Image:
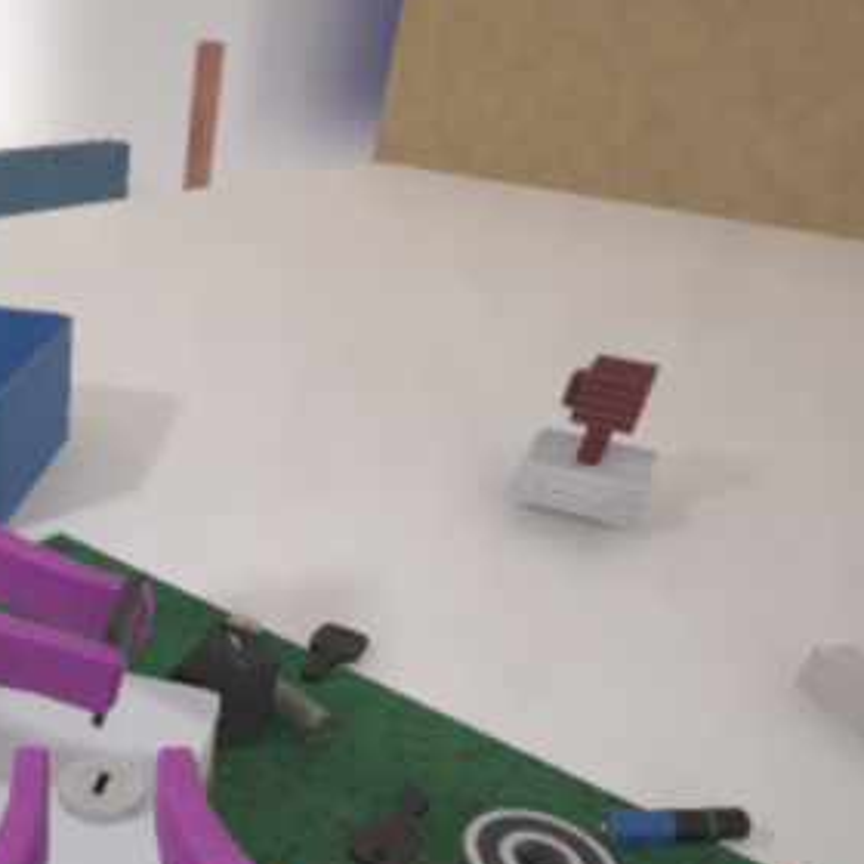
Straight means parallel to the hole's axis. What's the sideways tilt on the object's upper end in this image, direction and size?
Right, 7°
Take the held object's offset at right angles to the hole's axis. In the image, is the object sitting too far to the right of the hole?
No
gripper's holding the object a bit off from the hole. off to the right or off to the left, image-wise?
to the left
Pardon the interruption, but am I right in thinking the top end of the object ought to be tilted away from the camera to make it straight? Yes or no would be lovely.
Yes
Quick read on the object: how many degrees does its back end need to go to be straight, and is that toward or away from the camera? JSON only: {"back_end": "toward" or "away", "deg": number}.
{"back_end": "away", "deg": 6}
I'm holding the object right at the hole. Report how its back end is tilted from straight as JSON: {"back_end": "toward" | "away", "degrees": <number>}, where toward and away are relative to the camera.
{"back_end": "toward", "degrees": 6}
